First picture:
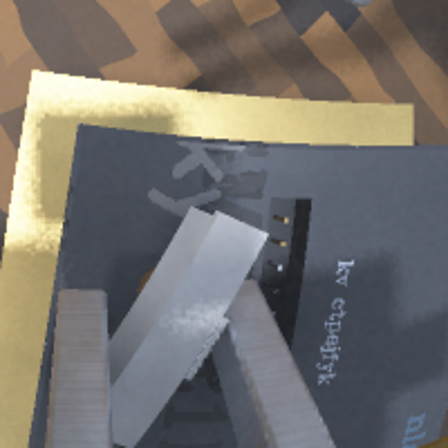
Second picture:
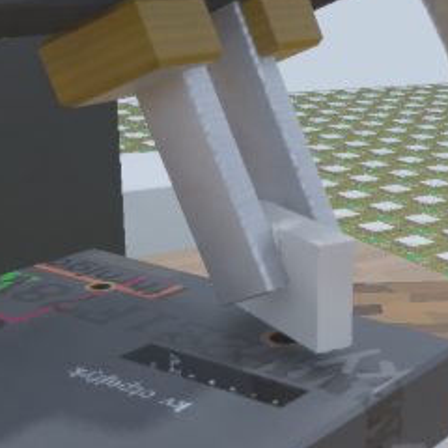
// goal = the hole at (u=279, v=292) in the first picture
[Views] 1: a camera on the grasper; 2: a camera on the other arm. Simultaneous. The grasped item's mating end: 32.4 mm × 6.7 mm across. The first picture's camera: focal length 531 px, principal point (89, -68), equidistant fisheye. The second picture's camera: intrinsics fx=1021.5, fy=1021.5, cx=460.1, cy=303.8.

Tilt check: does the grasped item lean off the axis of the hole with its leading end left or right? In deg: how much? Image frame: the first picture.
0.0°
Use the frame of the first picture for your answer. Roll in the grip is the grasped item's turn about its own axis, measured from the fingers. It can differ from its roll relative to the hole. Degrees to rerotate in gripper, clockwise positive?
-29.7°
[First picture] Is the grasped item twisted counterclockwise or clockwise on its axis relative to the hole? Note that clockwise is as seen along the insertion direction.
clockwise
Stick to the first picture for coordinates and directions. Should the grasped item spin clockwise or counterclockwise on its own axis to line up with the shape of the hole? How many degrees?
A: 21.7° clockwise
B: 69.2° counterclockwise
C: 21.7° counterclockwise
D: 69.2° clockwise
C
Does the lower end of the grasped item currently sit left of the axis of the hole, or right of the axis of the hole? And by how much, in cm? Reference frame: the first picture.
left, 2.04 cm
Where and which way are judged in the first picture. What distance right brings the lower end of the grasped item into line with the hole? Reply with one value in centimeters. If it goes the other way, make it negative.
+2.04
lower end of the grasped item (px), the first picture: (158, 302)
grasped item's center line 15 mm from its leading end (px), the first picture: (172, 331)
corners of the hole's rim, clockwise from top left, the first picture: (270, 197), (312, 198), (284, 379), (242, 381)
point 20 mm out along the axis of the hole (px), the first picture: (329, 322)
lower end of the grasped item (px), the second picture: (283, 320)
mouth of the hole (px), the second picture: (211, 373)
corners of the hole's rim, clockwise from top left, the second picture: (117, 357), (151, 343), (311, 391), (280, 408)
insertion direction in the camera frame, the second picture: [-0.05, 0.94, 0.33]
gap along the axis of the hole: 0.24 cm
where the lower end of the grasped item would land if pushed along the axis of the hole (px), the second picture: (283, 333)
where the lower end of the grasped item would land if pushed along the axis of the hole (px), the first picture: (156, 299)
